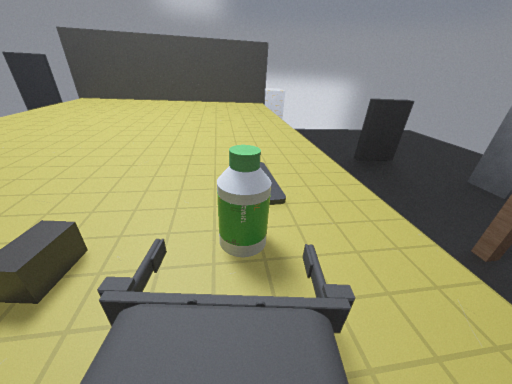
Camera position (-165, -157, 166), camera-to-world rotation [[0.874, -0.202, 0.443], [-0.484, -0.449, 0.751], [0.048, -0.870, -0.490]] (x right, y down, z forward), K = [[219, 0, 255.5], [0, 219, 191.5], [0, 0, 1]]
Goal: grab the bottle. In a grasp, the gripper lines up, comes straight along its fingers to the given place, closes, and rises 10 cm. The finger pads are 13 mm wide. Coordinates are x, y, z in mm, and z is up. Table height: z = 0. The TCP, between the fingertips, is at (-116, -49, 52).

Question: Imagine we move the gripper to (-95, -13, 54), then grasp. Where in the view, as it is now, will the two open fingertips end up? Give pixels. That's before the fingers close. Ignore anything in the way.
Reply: (183, 210) and (296, 215)

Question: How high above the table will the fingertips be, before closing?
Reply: 54 mm

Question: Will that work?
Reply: No.

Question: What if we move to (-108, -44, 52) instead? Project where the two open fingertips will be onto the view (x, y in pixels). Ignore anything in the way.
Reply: (175, 237) and (307, 242)

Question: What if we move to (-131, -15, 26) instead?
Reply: (145, 249) and (260, 253)

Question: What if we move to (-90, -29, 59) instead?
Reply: (193, 214) and (313, 218)

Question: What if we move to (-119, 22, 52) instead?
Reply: (149, 199) and (253, 203)

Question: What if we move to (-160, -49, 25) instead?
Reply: (104, 294) and (248, 298)

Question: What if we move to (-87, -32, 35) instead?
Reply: (201, 237) and (314, 241)

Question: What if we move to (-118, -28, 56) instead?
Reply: (157, 225) and (284, 230)

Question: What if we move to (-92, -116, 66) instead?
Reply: (235, 293) and (428, 299)
